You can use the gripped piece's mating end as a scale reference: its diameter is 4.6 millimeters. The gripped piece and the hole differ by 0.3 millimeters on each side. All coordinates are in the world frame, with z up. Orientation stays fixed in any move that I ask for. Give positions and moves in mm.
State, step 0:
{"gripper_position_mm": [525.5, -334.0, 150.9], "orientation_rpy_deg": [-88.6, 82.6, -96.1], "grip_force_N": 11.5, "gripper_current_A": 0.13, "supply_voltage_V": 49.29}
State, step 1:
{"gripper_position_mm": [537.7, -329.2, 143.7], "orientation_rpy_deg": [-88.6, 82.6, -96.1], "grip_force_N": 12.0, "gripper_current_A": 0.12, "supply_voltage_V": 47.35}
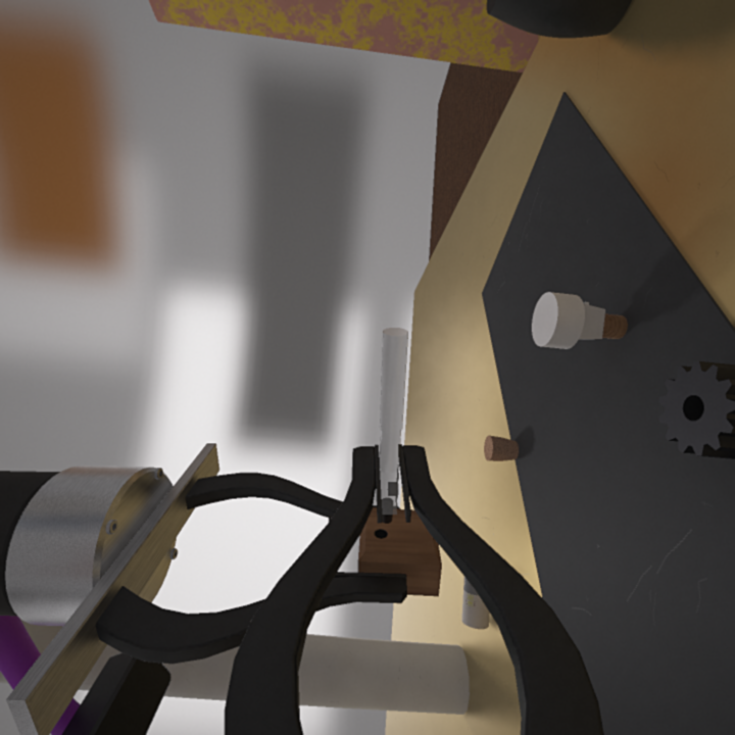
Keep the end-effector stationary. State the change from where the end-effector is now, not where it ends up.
[0.0, 0.0, 0.0]

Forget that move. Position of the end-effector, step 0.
[525.5, -334.0, 150.9]
